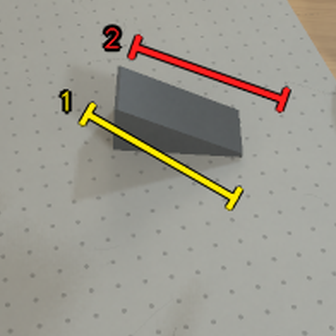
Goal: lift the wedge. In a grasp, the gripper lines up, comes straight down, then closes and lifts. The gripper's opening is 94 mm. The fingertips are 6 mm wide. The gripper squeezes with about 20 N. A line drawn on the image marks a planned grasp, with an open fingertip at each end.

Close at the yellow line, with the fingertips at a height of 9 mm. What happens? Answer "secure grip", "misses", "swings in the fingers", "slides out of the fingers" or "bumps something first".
slides out of the fingers
